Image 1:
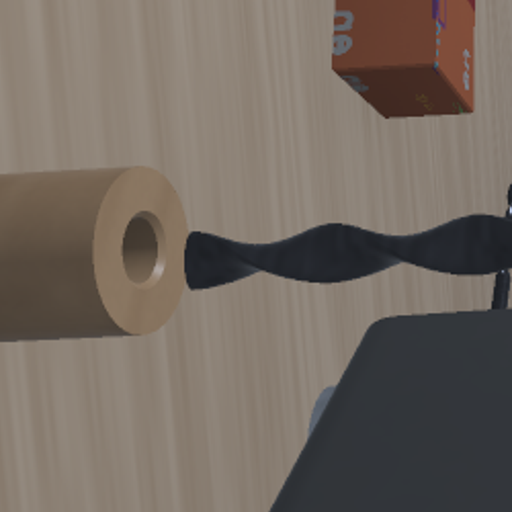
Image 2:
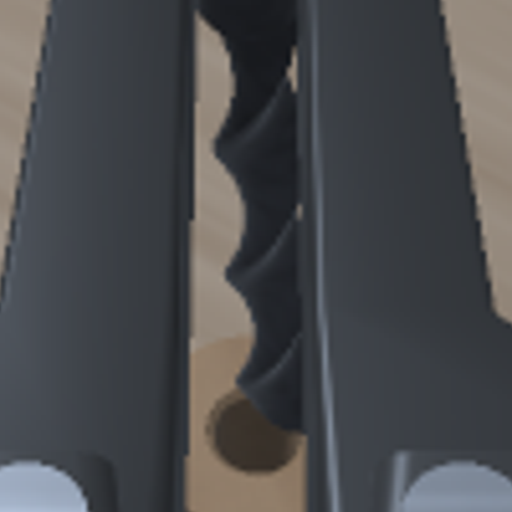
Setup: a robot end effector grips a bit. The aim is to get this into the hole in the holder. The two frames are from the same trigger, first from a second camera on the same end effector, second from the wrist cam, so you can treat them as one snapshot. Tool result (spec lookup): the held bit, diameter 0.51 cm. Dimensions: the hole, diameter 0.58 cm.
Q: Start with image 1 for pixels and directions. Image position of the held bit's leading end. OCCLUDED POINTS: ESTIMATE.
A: (192, 260)

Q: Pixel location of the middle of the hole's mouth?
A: (145, 249)

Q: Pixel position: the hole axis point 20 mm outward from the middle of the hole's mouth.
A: (371, 238)

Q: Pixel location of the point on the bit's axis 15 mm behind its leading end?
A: (354, 251)

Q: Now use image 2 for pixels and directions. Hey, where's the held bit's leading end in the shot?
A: (277, 405)

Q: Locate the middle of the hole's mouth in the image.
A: (258, 430)

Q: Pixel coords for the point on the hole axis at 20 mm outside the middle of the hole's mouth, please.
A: (269, 251)

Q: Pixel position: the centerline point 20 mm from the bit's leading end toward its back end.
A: (265, 238)

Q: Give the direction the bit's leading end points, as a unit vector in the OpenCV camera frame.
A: [0.04, 0.62, 0.79]

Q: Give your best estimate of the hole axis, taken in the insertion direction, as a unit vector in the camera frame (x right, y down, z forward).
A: [-0.03, 0.67, 0.75]

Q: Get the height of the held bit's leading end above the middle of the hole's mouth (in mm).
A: 4.0

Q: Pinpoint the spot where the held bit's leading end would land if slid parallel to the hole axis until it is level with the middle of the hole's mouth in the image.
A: (275, 438)

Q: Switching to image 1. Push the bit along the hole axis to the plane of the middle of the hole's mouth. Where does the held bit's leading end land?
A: (147, 263)

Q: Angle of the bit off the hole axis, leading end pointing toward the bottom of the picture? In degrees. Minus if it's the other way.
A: 0

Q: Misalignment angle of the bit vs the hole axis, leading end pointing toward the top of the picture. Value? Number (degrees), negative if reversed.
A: 0

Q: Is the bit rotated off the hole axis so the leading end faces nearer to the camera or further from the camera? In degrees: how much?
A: 6° further

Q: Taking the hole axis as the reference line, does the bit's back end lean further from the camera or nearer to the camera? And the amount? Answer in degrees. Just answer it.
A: 6° nearer

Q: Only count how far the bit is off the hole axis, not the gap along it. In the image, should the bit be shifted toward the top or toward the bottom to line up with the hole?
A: Toward the top

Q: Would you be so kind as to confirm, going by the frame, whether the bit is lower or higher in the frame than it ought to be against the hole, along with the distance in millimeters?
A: Lower, 1.2 mm

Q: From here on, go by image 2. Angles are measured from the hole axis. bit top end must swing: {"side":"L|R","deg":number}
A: {"side":"R","deg":4}
